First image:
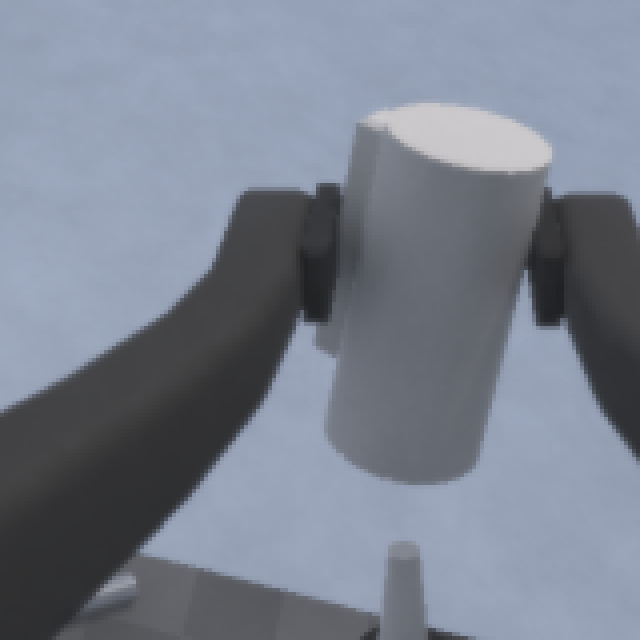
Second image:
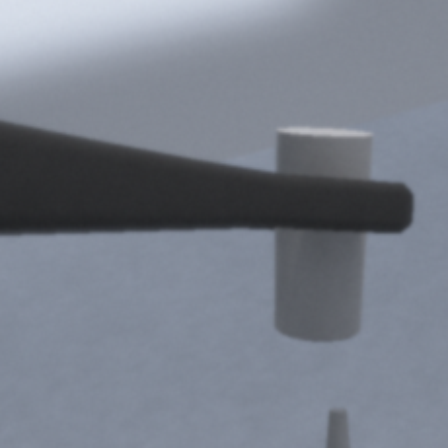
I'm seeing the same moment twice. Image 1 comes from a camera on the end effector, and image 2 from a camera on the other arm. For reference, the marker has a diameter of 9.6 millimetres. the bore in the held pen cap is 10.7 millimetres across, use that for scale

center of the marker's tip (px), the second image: [338, 409]
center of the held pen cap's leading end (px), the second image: [317, 328]
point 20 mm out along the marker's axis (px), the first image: [405, 349]

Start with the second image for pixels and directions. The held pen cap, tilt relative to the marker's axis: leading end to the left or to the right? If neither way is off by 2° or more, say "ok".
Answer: left

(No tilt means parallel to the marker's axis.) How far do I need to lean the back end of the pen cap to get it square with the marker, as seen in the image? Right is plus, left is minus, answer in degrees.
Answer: -2°

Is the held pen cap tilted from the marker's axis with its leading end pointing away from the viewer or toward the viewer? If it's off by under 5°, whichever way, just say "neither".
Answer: away
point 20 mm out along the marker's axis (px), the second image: [338, 283]
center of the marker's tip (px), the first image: [404, 550]
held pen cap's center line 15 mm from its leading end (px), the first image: [436, 284]

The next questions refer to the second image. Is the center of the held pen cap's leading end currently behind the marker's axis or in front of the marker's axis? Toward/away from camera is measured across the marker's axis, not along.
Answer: in front
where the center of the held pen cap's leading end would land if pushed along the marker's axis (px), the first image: [400, 573]
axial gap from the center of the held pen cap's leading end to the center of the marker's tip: 13 mm
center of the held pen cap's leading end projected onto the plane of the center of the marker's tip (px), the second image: [317, 411]
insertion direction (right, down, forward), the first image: [-0.01, 0.96, 0.29]
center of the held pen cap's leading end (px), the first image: [401, 440]

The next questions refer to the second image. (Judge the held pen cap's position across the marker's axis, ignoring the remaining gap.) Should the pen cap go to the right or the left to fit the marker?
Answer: It should go to the right.

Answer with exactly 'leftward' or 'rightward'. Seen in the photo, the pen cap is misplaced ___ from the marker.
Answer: leftward

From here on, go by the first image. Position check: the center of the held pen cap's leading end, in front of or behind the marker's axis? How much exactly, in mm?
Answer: 3 mm in front

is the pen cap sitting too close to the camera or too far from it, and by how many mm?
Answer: too close to the camera, 3 mm

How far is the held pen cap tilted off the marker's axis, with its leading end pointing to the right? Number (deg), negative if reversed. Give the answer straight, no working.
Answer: -11

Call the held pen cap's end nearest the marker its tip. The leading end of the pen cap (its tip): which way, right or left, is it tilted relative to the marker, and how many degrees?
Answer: Left, 11°
